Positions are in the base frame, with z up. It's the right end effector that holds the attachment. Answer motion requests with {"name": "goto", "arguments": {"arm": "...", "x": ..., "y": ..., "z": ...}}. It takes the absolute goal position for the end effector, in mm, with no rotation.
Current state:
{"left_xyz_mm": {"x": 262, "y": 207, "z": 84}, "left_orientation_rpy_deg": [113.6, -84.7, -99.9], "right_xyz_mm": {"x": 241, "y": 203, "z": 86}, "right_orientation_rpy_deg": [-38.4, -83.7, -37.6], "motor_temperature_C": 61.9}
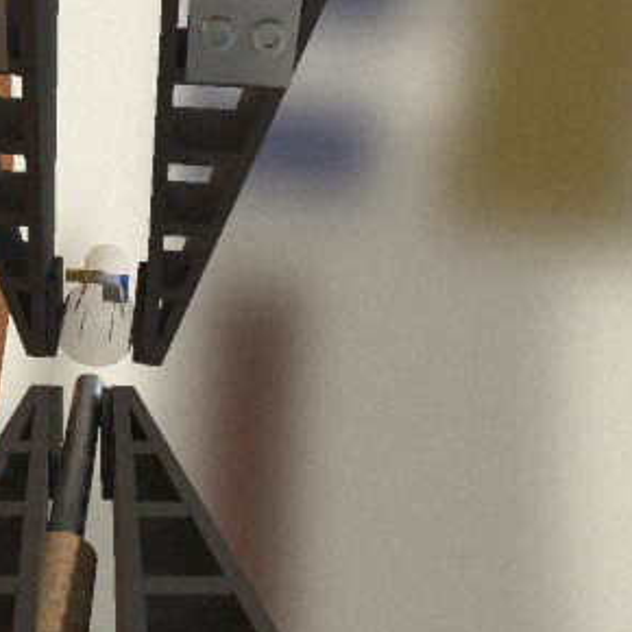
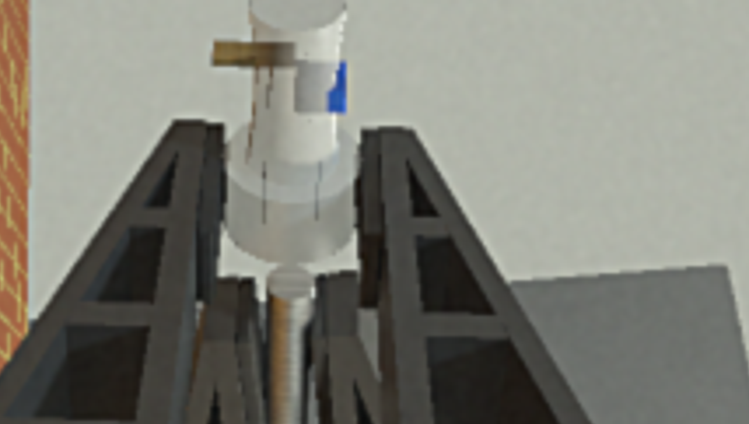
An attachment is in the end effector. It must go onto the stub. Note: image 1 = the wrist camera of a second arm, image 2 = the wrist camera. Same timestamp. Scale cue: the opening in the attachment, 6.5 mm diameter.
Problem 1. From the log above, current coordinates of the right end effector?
{"x": 241, "y": 203, "z": 86}
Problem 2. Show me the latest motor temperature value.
61.9 C
